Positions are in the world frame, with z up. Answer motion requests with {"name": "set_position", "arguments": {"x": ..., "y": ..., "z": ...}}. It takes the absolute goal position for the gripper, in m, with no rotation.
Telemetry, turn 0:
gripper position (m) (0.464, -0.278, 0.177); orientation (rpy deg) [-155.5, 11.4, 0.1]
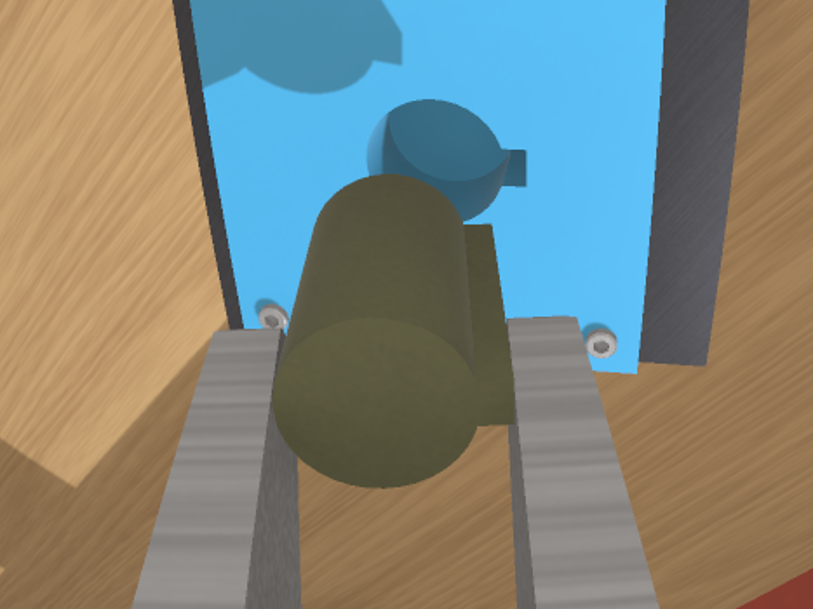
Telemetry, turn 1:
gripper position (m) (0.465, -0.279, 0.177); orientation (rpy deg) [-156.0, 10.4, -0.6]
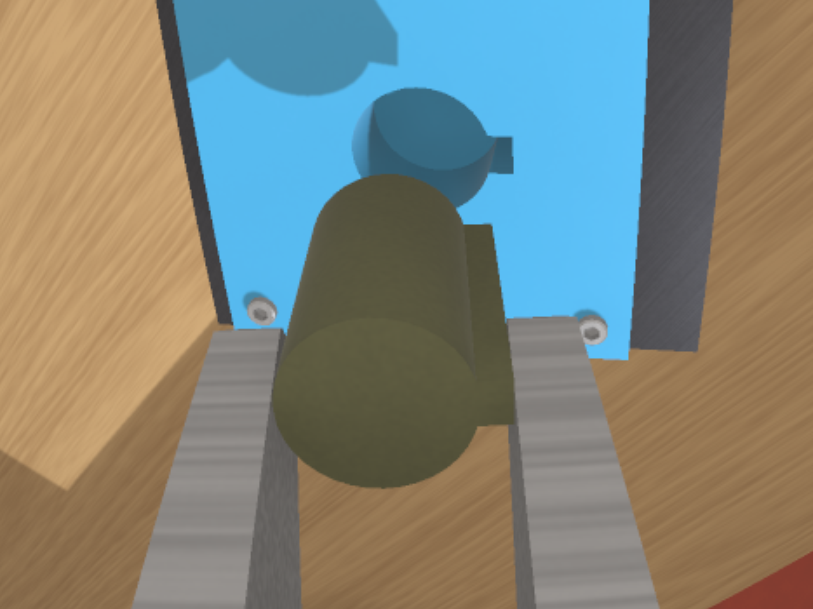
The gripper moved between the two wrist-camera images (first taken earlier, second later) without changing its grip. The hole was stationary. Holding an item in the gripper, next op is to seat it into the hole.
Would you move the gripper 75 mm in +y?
{"name": "set_position", "arguments": {"x": 0.465, "y": -0.204, "z": 0.177}}
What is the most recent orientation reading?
[-156.0, 10.4, -0.6]
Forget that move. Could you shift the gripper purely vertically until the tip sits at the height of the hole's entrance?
{"name": "set_position", "arguments": {"x": 0.465, "y": -0.279, "z": 0.157}}
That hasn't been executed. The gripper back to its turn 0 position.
{"name": "set_position", "arguments": {"x": 0.464, "y": -0.278, "z": 0.177}}
